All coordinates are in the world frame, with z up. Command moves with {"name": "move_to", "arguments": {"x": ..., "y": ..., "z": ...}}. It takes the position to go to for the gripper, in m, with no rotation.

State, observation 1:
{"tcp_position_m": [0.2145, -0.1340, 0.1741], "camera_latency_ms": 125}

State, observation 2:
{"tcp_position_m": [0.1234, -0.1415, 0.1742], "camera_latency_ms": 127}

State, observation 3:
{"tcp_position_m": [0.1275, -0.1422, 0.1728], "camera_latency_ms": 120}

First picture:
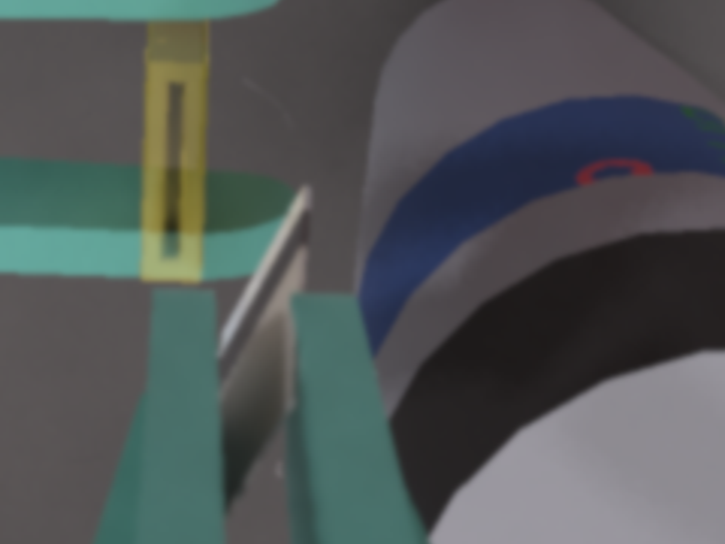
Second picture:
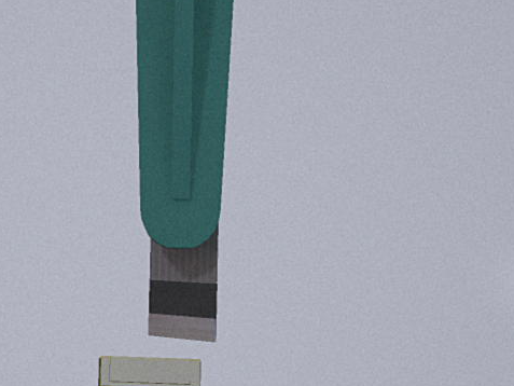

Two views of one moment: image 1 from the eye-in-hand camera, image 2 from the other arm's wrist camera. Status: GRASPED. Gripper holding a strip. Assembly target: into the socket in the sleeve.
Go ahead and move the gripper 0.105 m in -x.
{"name": "move_to", "arguments": {"x": 0.0225, "y": -0.1422, "z": 0.1728}}
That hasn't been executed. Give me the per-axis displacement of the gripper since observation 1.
[-0.0870, -0.0082, -0.0013]
